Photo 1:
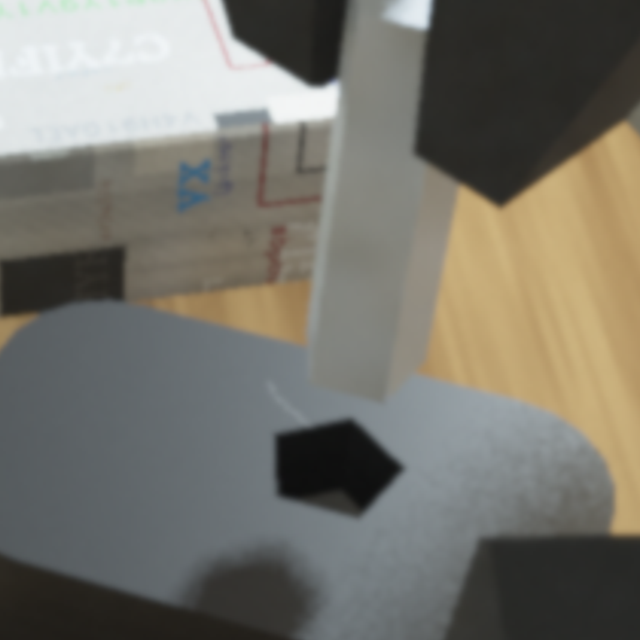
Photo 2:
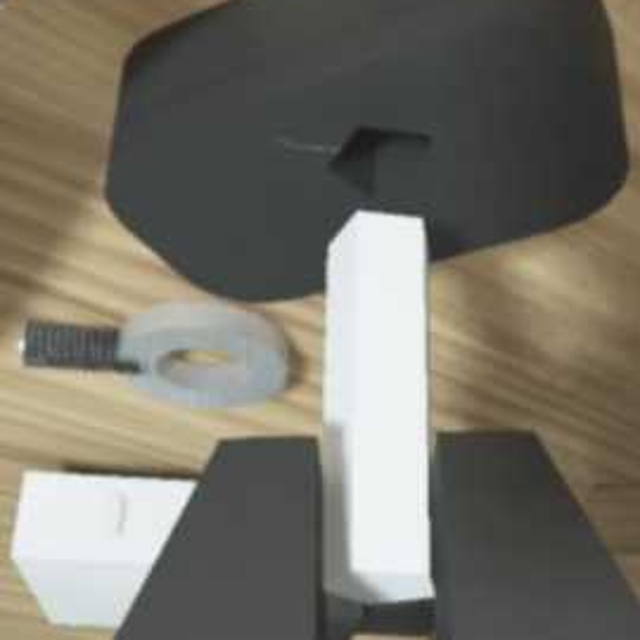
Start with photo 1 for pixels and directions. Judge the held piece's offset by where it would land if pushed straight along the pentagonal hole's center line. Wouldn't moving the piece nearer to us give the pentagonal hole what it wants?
Yes
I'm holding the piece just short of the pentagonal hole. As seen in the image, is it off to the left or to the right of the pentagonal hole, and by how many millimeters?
To the right, 0.8 mm
